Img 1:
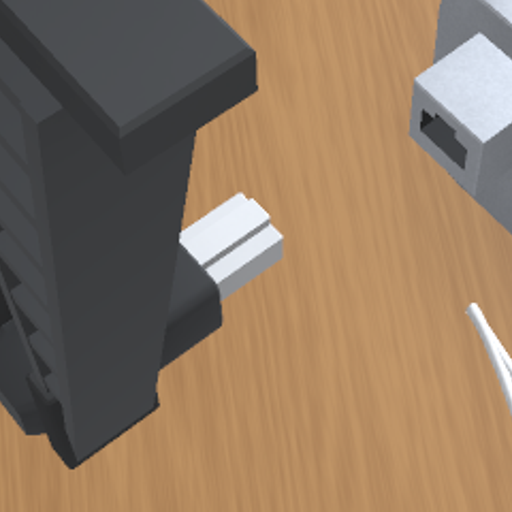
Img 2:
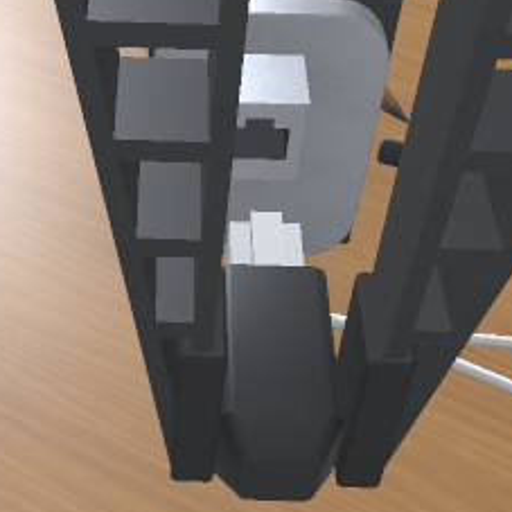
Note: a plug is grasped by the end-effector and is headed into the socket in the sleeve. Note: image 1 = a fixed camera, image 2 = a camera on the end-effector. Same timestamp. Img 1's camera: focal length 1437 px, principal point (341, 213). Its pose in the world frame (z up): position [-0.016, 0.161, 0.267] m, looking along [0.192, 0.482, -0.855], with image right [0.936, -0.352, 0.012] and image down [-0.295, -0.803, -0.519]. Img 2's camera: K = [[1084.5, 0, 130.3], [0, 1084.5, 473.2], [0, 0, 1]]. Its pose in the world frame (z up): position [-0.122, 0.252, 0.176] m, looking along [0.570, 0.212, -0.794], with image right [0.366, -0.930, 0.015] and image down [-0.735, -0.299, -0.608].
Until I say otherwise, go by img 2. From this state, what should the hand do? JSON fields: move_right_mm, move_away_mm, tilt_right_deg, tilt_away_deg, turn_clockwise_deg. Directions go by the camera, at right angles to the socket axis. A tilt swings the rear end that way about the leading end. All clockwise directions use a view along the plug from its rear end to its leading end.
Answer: {"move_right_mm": 0.4, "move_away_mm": 11.1, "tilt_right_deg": 1, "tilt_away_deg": 1, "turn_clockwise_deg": 0}
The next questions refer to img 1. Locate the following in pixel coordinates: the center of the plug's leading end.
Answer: (262, 224)
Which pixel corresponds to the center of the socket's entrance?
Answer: (443, 139)
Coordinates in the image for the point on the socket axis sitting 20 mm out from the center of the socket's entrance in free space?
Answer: (362, 198)
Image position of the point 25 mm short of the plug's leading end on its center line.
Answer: (143, 306)
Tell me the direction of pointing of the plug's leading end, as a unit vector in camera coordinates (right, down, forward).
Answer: [0.76, -0.54, 0.36]
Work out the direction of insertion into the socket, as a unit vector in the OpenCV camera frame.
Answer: [0.76, -0.55, 0.35]
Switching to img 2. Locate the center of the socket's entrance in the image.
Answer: (257, 144)
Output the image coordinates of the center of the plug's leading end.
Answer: (262, 237)
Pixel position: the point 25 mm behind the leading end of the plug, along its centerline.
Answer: (269, 343)
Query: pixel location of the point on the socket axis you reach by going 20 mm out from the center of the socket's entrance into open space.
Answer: (262, 209)
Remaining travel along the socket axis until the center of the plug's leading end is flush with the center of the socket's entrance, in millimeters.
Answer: 41 mm
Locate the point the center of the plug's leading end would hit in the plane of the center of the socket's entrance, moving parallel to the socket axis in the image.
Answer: (251, 95)
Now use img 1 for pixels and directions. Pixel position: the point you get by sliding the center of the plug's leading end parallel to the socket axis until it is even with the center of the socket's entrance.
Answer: (439, 97)
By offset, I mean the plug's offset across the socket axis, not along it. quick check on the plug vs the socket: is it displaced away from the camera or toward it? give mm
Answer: toward the camera, 9 mm
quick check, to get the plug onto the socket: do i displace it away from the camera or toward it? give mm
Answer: away from the camera, 9 mm
